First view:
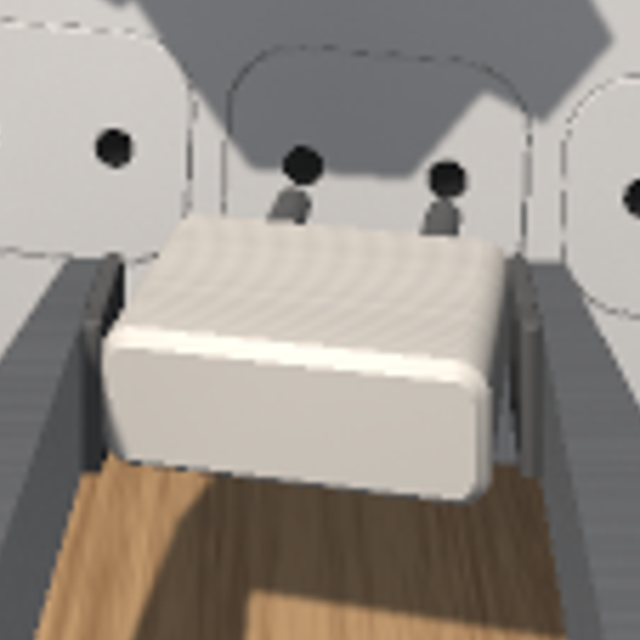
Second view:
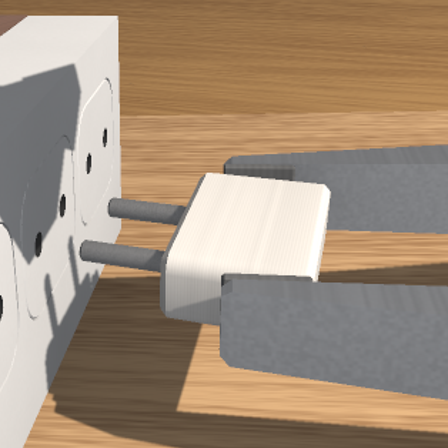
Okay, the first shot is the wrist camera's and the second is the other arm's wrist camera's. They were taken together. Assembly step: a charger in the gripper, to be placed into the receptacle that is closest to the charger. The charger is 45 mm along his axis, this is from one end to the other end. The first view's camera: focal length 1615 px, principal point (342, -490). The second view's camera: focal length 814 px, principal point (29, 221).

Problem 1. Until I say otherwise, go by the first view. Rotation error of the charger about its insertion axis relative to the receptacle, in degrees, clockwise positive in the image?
-3
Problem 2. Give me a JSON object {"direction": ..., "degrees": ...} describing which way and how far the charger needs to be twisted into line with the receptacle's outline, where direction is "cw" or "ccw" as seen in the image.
{"direction": "cw", "degrees": 3}
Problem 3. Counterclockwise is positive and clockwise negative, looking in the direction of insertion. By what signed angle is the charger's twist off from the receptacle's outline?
+3°
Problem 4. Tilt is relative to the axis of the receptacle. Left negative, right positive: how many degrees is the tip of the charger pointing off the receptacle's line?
5°
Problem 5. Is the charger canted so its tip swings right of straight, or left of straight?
Right
